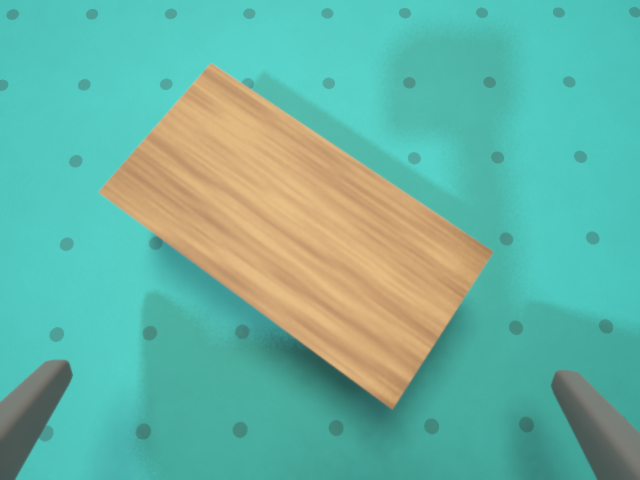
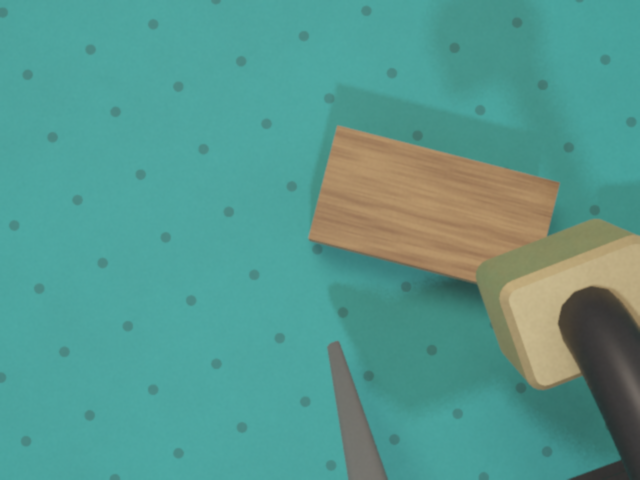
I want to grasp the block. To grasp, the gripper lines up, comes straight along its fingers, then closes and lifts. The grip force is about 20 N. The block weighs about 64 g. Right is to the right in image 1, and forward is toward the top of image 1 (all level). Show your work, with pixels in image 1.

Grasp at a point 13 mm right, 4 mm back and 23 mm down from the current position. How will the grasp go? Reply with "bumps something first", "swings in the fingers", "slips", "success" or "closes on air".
Open fingertips: (164, 381) and (557, 389)
Their height above the table: 8 mm
Way in: clear.
The fingers overlap it by 6 mm from their tips.
They meet a corner or a slope.
That's too steep for friction to hold.
Answer: slips
